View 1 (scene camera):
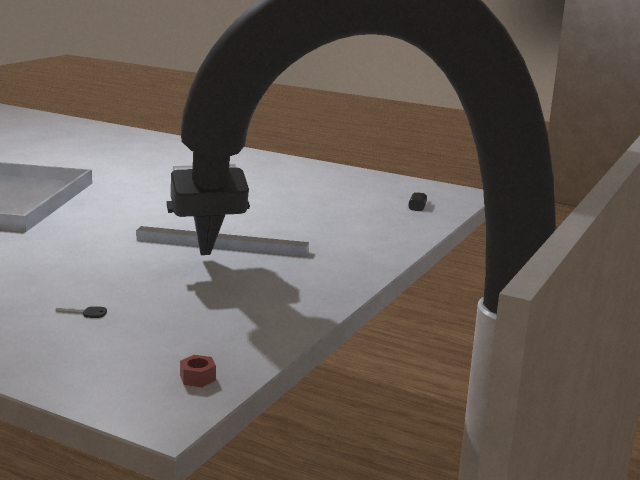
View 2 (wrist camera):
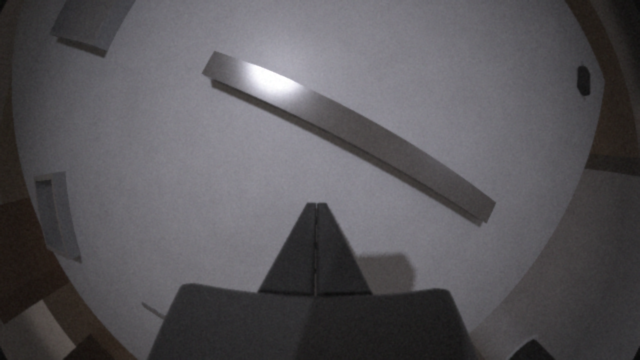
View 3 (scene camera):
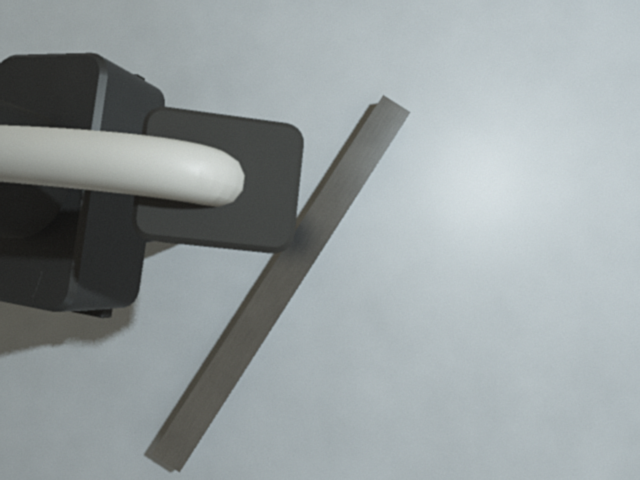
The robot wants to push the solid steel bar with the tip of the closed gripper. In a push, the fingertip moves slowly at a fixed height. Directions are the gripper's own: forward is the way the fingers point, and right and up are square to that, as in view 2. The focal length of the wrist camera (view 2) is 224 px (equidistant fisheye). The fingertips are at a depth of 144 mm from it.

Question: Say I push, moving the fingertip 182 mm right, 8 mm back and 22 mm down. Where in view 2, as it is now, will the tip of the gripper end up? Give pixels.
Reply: (514, 229)

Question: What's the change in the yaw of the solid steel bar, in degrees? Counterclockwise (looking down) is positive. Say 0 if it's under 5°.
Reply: 0
